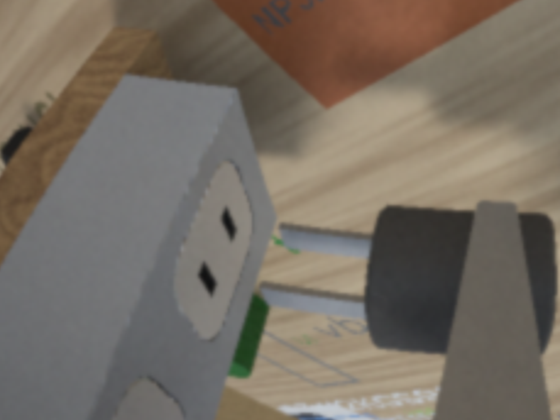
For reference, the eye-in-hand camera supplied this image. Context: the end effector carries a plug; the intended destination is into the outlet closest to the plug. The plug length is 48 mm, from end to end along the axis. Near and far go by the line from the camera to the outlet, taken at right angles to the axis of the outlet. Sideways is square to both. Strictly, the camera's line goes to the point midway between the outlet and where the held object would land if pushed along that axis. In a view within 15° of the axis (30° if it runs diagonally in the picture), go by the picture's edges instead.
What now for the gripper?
It's lined up and straight, so slide it straight in.
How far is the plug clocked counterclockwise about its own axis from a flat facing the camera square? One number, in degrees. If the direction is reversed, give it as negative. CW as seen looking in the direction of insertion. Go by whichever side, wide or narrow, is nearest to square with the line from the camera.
-30
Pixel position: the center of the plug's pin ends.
(272, 263)
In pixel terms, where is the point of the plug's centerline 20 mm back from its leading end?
(383, 277)
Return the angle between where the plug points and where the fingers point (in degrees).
90
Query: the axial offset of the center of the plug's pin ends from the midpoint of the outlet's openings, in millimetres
10.7
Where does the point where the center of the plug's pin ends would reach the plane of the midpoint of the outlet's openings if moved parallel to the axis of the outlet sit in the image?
(217, 253)
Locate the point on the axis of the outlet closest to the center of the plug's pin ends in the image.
(273, 260)
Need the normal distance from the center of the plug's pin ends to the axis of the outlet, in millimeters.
0.5
